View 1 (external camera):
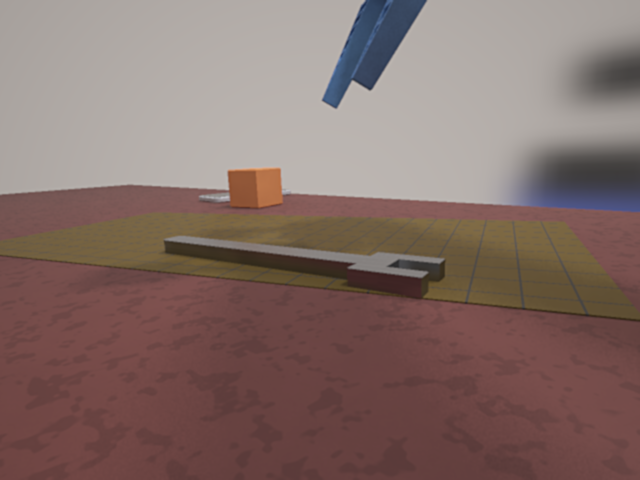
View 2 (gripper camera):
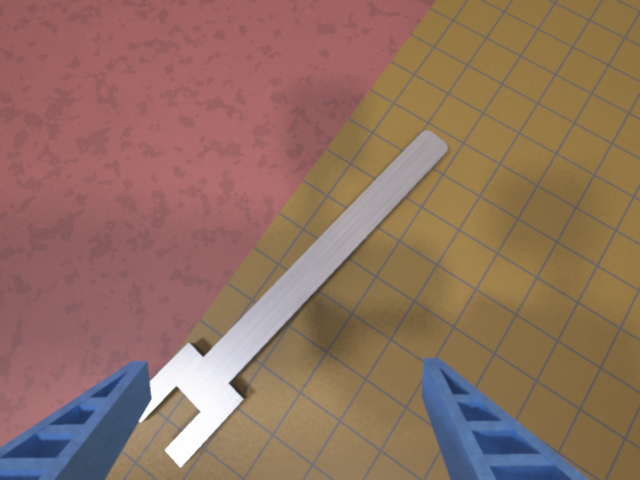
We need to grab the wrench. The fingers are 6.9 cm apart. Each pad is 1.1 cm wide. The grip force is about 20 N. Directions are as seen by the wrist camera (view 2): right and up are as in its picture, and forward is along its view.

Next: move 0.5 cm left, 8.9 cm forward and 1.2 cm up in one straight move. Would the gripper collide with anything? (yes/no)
no

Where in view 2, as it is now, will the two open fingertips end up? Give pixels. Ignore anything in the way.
(212, 292) and (365, 291)
